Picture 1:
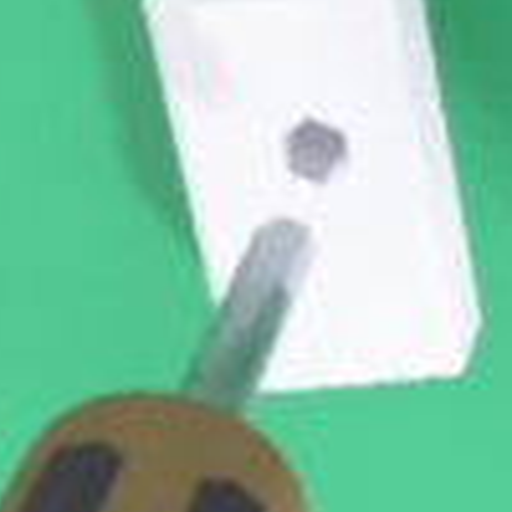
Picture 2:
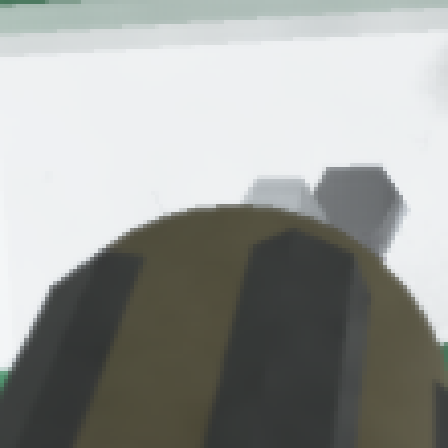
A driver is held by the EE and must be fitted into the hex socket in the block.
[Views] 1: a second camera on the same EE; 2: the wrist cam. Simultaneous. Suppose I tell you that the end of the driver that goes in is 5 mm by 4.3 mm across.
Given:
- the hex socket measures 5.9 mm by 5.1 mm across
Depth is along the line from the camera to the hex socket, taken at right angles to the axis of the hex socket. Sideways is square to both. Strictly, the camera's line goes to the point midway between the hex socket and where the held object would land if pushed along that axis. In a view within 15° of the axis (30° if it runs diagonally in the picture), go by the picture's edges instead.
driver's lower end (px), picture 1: (286,239)
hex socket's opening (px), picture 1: (314,151)
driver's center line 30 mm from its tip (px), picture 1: (188,459)
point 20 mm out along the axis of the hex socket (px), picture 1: (252,249)
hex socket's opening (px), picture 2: (356,212)
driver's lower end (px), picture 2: (279,216)
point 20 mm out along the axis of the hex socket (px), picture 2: (386,302)
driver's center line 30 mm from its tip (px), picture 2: (246,371)
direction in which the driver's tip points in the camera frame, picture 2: [0.10, -0.19, 0.98]
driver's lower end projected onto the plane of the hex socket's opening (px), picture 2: (273,189)
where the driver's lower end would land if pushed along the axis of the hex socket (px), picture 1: (305,207)
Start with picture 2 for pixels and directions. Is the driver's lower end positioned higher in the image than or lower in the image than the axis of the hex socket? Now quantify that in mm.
higher, 1.3 mm
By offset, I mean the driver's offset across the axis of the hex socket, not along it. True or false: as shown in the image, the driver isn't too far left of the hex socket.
False
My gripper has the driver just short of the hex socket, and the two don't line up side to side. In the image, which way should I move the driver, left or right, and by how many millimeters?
Right, 4.5 mm
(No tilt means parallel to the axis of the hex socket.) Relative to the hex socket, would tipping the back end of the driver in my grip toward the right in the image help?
Yes
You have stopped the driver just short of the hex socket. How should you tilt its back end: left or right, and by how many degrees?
Right, 6°
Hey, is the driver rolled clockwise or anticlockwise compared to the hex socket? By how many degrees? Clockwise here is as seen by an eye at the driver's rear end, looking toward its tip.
clockwise, 4°
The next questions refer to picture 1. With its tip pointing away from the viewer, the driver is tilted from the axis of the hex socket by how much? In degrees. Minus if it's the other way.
-4
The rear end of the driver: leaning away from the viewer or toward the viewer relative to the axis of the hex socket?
away
